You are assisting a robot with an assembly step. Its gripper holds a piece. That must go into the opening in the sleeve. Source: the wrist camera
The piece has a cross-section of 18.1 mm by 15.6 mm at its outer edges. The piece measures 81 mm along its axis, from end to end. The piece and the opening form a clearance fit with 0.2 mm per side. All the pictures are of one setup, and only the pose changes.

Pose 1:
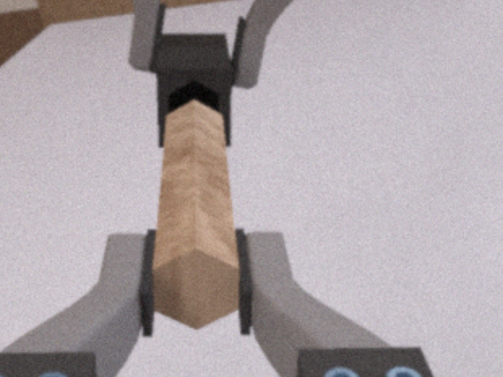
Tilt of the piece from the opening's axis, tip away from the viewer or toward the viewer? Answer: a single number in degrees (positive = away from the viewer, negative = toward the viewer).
0
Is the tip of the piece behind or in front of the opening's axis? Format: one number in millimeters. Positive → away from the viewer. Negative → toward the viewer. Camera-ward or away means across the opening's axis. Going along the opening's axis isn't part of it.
0.0

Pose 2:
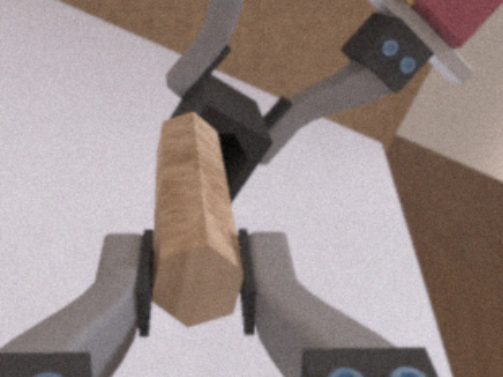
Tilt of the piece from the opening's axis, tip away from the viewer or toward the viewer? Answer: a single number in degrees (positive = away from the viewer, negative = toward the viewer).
0
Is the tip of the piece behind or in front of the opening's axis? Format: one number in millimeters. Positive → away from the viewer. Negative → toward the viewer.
-7.3

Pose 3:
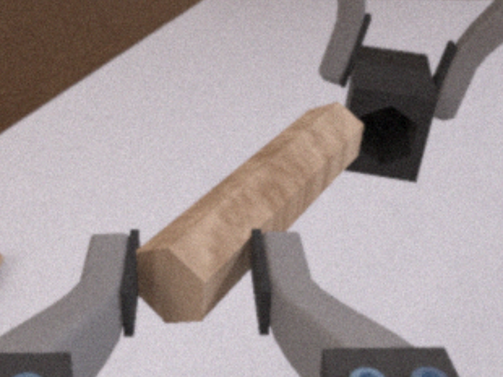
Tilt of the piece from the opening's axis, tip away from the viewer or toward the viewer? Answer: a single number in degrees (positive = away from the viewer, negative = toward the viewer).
-1
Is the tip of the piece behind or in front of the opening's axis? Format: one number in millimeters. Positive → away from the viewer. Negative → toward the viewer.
-4.3

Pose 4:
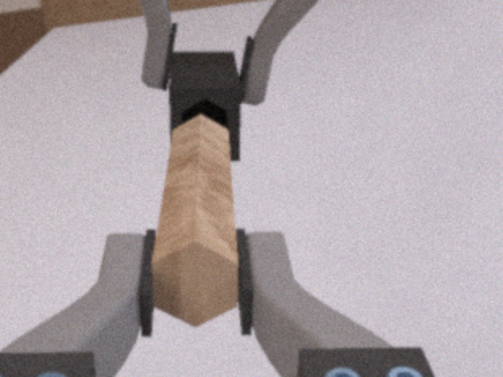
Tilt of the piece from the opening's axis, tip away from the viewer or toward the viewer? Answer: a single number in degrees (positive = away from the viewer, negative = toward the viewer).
4
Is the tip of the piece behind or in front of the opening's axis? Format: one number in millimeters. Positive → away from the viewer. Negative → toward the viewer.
-4.0

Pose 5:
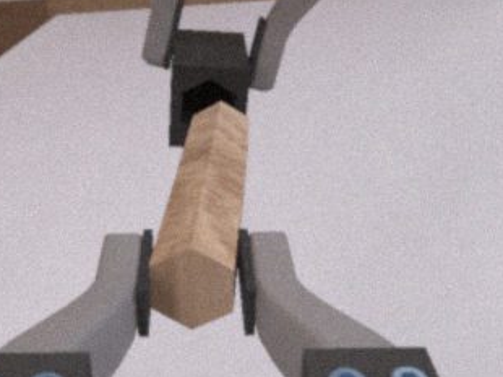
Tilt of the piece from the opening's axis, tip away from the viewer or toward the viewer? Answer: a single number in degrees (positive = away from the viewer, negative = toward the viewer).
0
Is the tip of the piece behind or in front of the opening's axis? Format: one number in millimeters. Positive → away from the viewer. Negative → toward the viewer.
3.6

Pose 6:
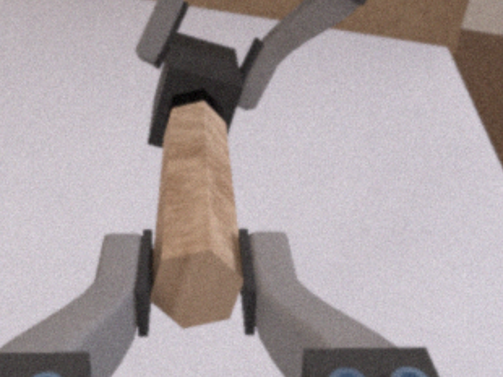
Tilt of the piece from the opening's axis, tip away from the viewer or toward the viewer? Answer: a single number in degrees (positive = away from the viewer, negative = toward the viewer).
0
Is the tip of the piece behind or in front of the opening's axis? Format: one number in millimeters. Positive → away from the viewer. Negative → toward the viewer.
-0.2

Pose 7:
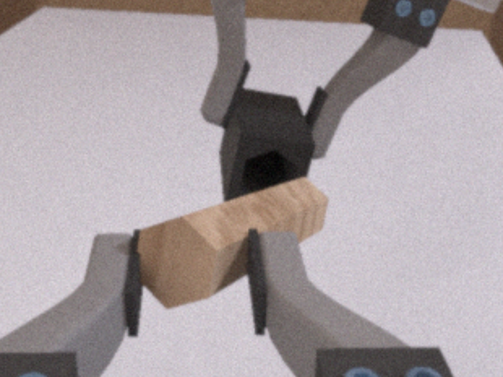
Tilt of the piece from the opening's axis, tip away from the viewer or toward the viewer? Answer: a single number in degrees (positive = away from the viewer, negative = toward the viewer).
25
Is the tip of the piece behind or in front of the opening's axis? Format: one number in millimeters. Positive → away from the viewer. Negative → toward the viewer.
5.0

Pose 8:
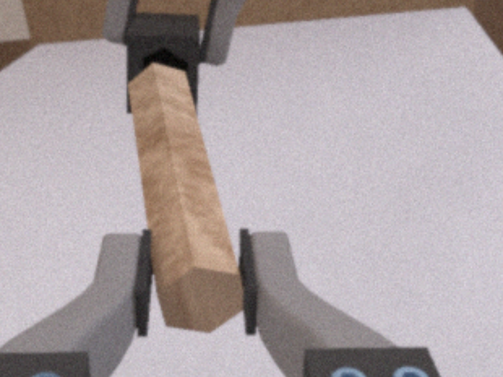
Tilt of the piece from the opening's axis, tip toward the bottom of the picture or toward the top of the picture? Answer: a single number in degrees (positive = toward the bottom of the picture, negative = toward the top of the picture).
-13
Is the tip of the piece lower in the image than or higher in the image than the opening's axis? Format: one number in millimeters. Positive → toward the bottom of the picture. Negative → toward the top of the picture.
-3.3
